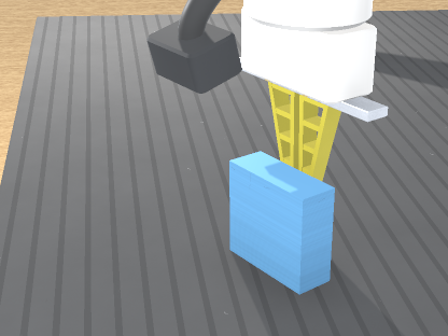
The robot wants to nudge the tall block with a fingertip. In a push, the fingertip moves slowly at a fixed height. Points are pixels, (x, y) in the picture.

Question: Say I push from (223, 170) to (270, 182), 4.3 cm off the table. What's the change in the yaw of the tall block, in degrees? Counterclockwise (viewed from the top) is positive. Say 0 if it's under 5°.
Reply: -13

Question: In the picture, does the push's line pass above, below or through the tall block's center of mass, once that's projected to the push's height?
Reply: Above it
